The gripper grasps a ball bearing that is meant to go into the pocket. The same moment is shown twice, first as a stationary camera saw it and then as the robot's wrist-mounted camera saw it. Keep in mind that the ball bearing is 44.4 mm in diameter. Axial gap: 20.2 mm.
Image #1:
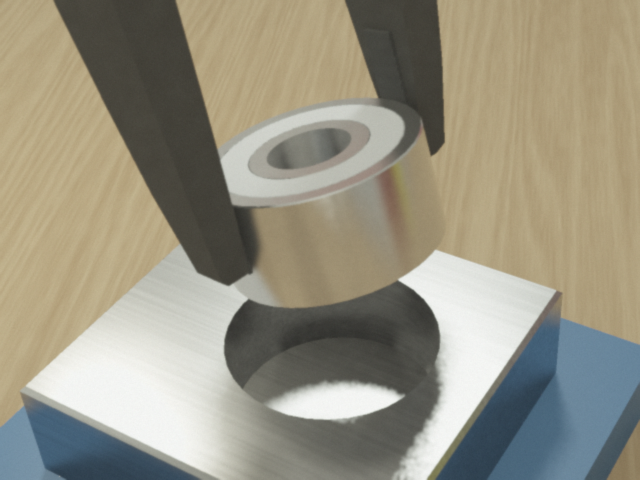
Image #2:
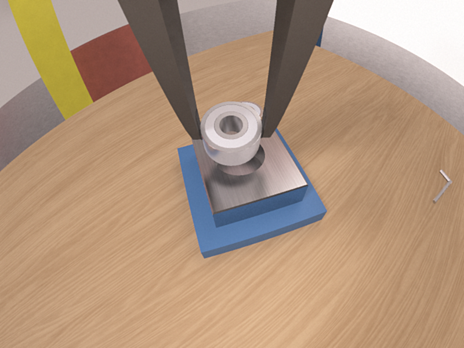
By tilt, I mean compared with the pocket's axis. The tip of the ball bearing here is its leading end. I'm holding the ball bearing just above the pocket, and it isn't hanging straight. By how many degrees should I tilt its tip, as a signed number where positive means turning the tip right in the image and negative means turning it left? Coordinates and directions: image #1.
-11°
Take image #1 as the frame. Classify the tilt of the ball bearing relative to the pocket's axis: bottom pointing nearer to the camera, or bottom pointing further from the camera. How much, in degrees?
11° nearer
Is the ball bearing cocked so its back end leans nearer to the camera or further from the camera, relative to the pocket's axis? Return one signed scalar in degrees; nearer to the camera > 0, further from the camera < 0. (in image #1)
-11
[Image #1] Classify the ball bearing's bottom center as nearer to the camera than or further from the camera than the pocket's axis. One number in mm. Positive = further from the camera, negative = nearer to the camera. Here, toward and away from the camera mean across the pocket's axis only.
5.5
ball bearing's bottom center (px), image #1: (337, 244)
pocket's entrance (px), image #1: (331, 337)
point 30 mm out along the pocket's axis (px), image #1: (321, 223)
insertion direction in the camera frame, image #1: [0.07, 0.78, 0.63]
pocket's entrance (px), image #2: (239, 154)
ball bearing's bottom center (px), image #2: (231, 140)
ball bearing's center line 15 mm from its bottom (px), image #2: (231, 129)
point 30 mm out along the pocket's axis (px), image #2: (238, 128)
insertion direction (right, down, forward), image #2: [0.05, 0.59, 0.81]
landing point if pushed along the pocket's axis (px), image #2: (232, 157)
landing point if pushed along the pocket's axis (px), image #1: (342, 318)
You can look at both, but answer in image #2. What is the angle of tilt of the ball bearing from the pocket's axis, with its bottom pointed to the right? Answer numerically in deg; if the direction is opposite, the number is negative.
-1
